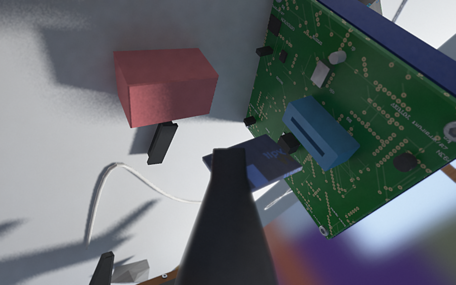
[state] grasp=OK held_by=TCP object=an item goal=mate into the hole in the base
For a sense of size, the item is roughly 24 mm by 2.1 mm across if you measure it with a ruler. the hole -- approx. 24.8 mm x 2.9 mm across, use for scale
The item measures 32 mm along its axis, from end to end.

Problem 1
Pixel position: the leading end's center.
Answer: [282, 150]
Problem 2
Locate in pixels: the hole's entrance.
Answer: [306, 135]
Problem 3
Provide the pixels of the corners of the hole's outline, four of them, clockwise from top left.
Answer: [292, 116], [324, 153], [322, 157], [290, 120]
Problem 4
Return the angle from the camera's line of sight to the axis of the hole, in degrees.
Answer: 52
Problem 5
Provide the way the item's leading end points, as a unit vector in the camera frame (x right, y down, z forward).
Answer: [0.88, -0.31, 0.37]
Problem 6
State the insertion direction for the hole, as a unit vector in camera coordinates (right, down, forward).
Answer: [0.88, -0.32, 0.35]
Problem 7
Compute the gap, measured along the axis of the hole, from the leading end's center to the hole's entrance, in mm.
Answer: 20
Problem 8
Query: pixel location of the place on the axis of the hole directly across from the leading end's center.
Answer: [272, 149]
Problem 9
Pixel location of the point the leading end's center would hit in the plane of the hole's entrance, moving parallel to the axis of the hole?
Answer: [318, 135]
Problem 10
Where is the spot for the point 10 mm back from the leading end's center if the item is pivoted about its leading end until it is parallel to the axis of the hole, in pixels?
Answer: [263, 158]
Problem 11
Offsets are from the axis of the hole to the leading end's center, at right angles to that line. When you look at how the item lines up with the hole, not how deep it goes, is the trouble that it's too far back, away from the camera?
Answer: No
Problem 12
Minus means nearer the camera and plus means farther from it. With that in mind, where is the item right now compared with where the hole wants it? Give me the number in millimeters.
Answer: -8 mm
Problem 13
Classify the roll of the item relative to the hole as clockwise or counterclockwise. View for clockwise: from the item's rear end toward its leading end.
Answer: Counterclockwise
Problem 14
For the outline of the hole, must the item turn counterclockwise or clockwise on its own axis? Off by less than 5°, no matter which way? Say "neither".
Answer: Clockwise
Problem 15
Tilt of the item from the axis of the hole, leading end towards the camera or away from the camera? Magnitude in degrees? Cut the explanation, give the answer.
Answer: 1° away
